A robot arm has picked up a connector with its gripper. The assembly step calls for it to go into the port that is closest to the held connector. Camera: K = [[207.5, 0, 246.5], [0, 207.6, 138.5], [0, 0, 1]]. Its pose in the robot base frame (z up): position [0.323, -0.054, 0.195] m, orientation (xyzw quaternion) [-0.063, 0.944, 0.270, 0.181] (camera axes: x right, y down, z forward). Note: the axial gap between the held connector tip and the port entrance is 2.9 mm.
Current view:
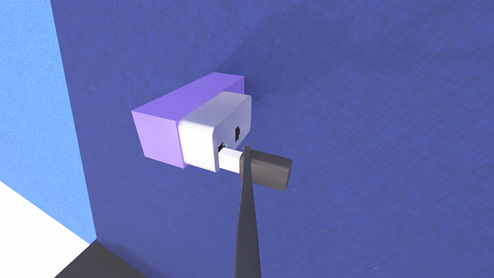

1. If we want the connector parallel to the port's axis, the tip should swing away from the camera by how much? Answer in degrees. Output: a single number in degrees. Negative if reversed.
0
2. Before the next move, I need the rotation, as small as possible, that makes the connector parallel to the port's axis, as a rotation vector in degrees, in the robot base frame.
[0, 0, 0]
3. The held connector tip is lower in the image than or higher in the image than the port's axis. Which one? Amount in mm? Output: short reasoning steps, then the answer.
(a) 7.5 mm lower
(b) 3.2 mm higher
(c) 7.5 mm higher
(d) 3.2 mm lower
Tip at [221, 157], port at [220, 152]
Gap along the axis ≈ 2.9 mm
Pushed straight in, it lands at [217, 156]
Its miss has a component of 5.0 px down in the image
Scale that way ≈ 1.54 px/mm
Offset = 5.0 / 1.54 = 3.2 mm
So: d
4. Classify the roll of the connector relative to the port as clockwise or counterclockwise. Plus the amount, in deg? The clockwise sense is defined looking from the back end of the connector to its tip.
counterclockwise, 2°
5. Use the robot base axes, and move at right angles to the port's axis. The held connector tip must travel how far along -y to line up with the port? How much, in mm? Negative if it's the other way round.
0.0
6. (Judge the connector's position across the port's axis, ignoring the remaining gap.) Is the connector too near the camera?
Yes
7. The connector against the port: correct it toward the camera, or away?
away
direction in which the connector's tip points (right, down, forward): [-0.93, -0.22, 0.31]
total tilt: 0°
